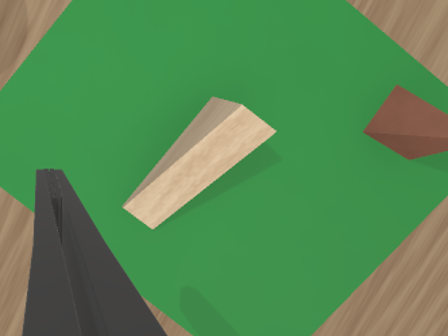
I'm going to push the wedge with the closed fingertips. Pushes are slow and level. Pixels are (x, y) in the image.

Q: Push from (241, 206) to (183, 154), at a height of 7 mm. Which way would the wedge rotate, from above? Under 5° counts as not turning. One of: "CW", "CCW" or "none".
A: CW
